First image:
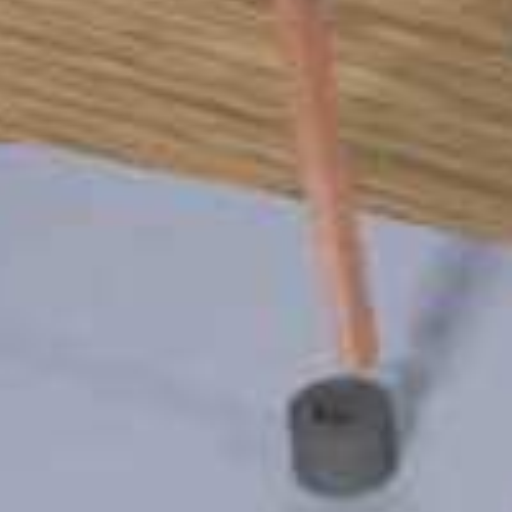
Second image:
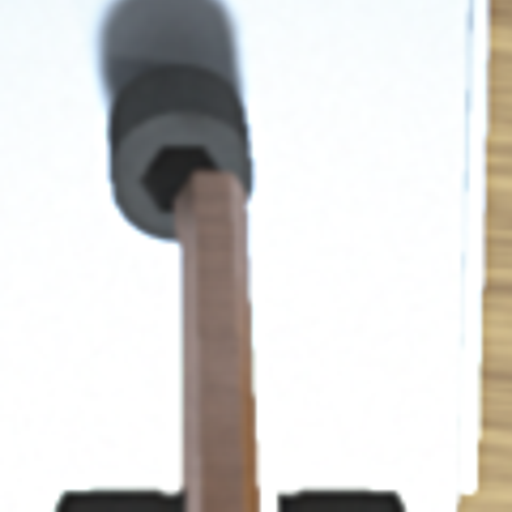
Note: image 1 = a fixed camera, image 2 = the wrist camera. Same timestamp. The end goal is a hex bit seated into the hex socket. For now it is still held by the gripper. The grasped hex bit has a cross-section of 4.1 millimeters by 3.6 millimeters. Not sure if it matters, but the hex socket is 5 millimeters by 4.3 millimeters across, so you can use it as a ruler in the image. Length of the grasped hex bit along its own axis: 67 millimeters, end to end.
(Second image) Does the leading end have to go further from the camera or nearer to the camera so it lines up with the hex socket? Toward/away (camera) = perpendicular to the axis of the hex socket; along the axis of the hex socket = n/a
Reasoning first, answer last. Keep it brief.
The second image: leading end at (212, 198), hex socket at (182, 179)
The first image: leading end at (358, 361), hex socket at (339, 407)
Let g be the gap along the axis, d the offset away from the second image's camera, and s the offset to the right in the second image
s ≈ 1.6 mm
In the second image it looks 1.1 mm out along the axis: 0.49 g + 0.87 d - 0.01 s = 1.1
In the first image it looks 3.5 mm out along the axis: 0.8 g - 0.54 d - 0.25 s = 3.5
Solving: g = 4.2 mm, d = -1.1 mm
So: Further
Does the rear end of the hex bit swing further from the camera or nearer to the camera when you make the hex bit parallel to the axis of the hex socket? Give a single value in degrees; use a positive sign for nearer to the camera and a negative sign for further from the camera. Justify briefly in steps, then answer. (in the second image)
Leading end at (212, 198)
20 mm back along its center line: (218, 408)
If it were straight, that would be at (234, 397)
The difference has a component of 9.5 px further from the camera
At about 17.44 px/mm, that's 9.5 / 17.44 = 0.5 mm
Its rear end leans asin(0.5 / 20) = 1° that way, so its leading end points nearer to the camera
So: 1
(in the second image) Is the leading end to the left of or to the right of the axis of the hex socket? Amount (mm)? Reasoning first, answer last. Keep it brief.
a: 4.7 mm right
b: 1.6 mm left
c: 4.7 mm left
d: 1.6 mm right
Leading end at (212, 198), hex socket at (182, 179)
Gap along the axis ≈ 4.2 mm
Pushed straight in, it lands at (209, 160)
Its miss has a component of 28.3 px to the right
Scale that way ≈ 17.69 px/mm
Offset = 28.3 / 17.69 = 1.6 mm
So: d
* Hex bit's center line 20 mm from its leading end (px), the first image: (323, 156)
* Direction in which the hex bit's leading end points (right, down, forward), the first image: [0.04, 0.80, 0.60]
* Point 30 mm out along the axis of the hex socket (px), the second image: (210, 485)
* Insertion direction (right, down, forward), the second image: [-0.06, -0.30, 0.95]
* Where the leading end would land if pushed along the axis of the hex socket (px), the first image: (362, 403)
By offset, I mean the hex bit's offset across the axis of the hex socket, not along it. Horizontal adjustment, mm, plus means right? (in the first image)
-1.9 mm
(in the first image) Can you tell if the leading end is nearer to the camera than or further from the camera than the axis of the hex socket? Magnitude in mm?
0.2 mm further
